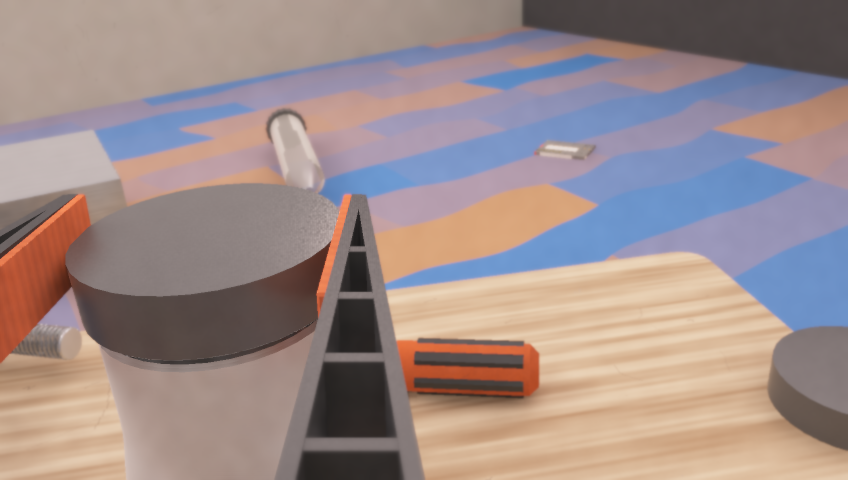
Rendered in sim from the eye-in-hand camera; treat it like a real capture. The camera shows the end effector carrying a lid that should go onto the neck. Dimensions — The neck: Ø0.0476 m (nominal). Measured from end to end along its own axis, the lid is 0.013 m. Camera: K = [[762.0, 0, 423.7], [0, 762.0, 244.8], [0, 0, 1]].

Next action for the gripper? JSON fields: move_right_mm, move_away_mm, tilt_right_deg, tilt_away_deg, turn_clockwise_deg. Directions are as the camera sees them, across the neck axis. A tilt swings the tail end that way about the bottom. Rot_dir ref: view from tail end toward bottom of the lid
{"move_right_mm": -0.1, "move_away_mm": -0.3, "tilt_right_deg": 0, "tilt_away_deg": 0, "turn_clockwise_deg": 0}
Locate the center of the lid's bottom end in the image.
[219, 288]
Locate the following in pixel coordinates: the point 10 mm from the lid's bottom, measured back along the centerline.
[210, 243]
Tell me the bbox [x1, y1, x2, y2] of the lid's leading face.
[83, 235, 346, 361]
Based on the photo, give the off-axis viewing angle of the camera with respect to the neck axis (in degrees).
62°
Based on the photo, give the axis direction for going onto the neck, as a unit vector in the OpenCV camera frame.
[0.06, 0.90, 0.43]
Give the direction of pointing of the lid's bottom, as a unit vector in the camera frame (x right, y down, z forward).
[0.05, 0.90, 0.43]
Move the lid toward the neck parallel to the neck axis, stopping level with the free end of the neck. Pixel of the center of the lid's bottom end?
[221, 298]
